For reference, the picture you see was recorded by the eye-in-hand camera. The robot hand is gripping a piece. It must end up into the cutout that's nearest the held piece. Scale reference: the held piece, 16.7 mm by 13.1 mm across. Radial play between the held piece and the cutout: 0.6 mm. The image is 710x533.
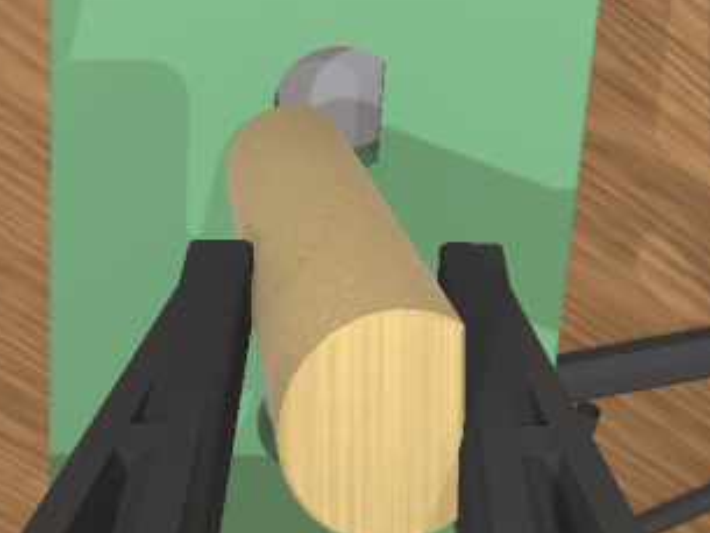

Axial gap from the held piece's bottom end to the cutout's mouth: 8 mm
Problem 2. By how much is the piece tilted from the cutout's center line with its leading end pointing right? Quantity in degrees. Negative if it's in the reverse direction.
-8
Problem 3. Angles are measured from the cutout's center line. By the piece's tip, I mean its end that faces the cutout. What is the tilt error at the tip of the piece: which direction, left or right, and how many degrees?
Left, 8°
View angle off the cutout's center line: 24°
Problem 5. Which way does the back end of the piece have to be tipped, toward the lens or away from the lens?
Away from the lens
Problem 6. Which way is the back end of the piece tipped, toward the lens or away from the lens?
Toward the lens
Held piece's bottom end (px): (292, 169)
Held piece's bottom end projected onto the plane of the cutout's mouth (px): (296, 140)
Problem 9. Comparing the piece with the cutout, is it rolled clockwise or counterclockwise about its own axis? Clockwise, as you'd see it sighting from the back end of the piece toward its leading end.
Counterclockwise
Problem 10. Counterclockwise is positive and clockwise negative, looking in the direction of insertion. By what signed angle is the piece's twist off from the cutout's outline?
+3°
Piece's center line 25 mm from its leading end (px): (316, 229)
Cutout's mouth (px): (341, 110)
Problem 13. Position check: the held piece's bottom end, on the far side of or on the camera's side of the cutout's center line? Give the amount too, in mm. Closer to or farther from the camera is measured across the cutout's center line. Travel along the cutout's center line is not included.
5 mm to the far side
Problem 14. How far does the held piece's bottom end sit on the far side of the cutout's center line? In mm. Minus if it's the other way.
5
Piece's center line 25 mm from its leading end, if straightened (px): (276, 277)
